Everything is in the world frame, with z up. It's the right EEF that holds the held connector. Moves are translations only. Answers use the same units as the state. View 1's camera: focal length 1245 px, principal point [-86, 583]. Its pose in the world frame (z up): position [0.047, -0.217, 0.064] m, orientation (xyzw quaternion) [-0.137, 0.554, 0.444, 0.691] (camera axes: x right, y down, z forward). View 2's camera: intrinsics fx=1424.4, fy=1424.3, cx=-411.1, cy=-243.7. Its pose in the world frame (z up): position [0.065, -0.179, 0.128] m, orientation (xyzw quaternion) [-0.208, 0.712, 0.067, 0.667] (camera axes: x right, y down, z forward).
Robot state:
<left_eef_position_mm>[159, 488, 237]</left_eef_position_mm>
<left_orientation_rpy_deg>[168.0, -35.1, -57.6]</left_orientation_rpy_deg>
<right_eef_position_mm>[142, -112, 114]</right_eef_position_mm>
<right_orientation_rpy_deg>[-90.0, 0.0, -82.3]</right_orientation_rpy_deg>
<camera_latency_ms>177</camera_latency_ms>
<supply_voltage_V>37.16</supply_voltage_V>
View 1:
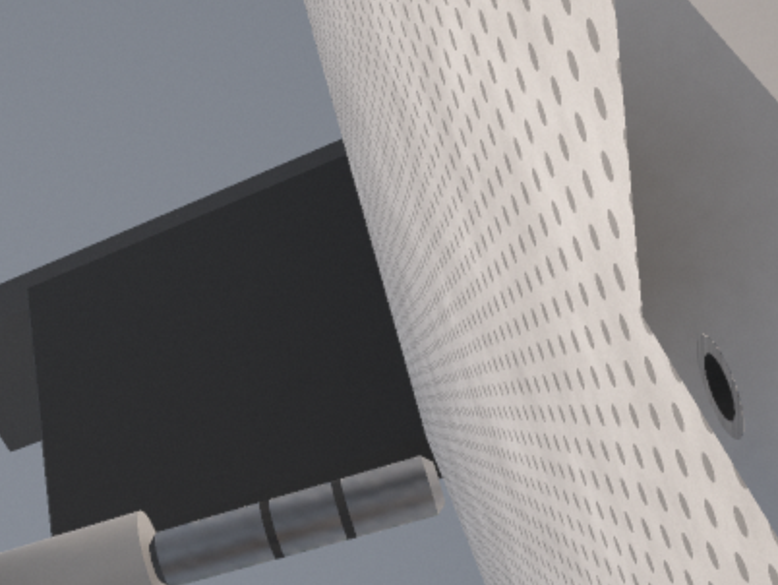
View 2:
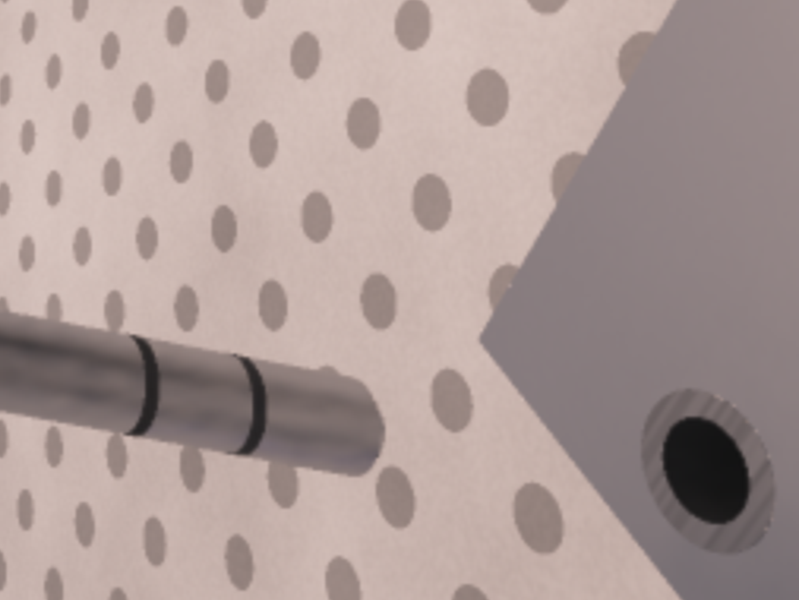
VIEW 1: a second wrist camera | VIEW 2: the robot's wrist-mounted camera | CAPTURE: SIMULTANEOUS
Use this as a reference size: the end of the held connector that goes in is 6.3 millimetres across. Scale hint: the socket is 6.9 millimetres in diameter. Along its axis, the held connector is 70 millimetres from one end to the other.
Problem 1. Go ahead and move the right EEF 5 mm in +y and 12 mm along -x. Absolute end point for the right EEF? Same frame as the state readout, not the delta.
[130, -107, 114]

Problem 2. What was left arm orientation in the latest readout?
[168.0, -35.1, -57.6]

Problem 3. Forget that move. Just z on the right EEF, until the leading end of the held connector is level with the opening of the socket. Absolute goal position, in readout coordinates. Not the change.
[142, -112, 88]
